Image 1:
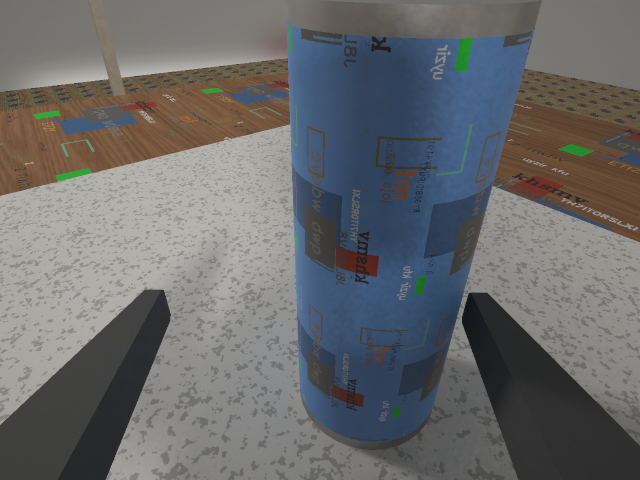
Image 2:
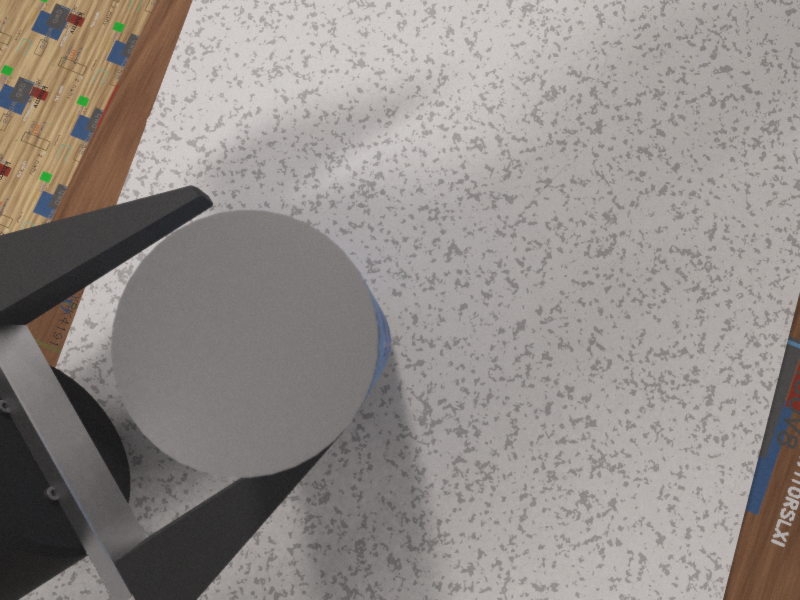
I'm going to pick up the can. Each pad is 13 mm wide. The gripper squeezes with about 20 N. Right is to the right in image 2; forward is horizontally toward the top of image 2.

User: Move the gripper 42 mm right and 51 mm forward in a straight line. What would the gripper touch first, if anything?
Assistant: The can
